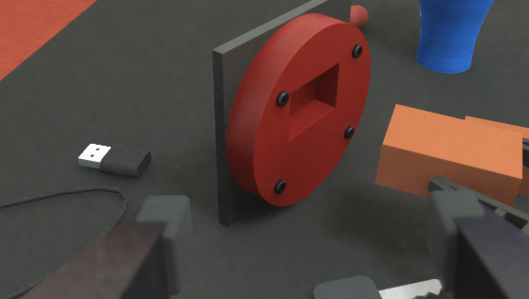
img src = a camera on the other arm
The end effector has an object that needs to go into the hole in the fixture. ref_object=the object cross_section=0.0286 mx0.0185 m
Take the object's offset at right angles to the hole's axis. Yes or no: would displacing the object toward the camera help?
Yes
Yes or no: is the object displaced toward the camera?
No
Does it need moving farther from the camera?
No.
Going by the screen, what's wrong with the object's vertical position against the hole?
It's low
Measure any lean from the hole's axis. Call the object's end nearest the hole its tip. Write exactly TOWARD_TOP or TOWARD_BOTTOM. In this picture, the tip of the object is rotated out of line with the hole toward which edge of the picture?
TOWARD_BOTTOM
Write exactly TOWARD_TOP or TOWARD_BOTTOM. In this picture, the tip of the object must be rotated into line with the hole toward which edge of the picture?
TOWARD_TOP
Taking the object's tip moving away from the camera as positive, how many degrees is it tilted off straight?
-18°
